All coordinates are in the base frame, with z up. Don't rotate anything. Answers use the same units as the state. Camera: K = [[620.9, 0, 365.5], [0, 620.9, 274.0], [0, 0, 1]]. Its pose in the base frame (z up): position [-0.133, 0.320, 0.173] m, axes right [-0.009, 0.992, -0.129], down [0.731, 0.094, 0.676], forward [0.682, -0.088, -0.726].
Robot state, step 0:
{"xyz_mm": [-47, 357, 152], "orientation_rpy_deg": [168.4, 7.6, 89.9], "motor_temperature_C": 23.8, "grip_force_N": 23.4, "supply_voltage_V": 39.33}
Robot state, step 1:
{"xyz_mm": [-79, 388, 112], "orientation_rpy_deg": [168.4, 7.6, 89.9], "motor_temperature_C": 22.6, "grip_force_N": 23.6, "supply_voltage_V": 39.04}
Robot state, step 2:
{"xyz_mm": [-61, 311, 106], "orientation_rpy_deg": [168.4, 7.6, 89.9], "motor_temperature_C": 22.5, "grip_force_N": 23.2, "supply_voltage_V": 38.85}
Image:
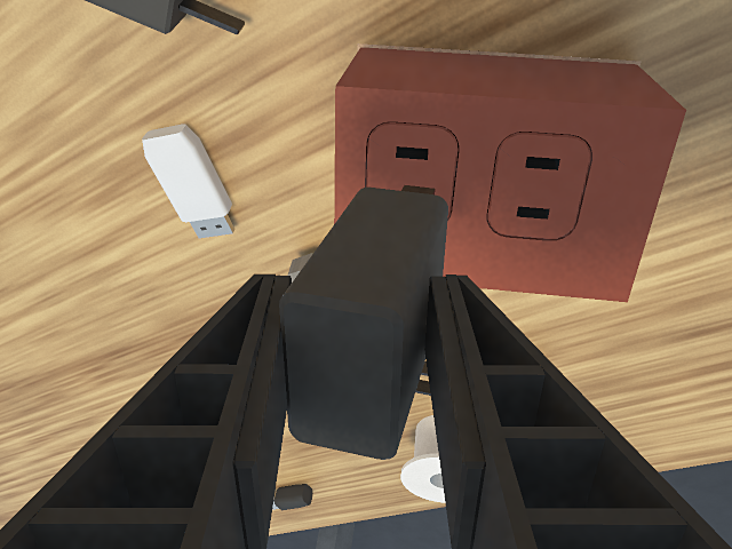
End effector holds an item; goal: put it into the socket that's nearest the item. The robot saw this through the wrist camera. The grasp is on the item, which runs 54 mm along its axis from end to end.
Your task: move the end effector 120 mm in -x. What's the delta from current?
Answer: [-120, 0, 0]
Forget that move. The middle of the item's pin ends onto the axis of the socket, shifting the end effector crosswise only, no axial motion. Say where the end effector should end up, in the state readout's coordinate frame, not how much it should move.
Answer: [-60, 308, 106]
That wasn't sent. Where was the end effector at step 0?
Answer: [-47, 357, 152]
